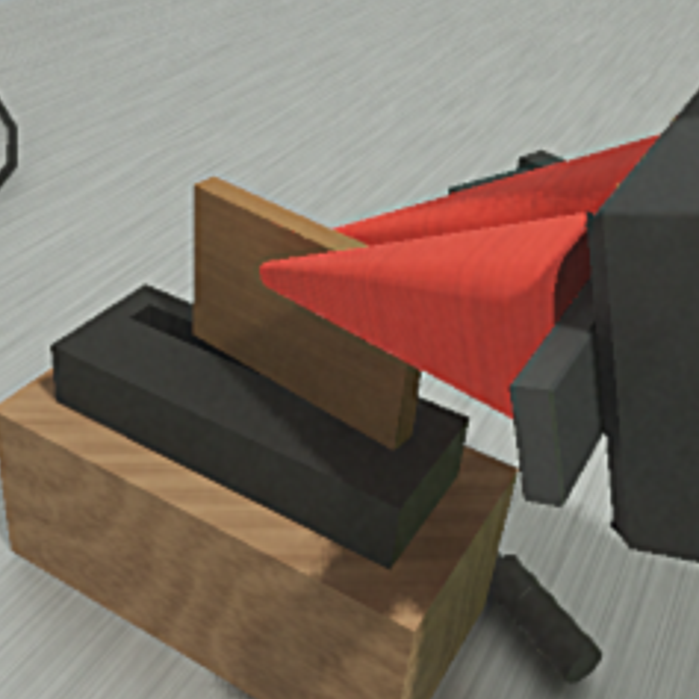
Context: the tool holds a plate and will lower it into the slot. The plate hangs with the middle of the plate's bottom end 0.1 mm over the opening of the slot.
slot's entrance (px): [240, 354]
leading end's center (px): [295, 382]
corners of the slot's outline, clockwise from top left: [129, 317], [149, 304], [362, 393], [345, 411]
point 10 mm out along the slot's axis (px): [242, 320]
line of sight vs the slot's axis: 54°
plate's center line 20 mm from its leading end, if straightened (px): [300, 312]
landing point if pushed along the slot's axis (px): [295, 382]

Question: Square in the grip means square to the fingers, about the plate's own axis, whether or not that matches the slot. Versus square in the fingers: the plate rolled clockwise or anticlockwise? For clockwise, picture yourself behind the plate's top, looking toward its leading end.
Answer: clockwise

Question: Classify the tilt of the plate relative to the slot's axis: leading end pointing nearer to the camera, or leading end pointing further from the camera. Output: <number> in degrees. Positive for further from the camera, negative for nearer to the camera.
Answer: 0

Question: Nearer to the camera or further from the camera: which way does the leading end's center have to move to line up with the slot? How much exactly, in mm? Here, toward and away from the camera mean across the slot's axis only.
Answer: 10.4 mm further

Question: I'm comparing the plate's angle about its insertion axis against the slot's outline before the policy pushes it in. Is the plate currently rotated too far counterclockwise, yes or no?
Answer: No.

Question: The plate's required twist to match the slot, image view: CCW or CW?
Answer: CCW
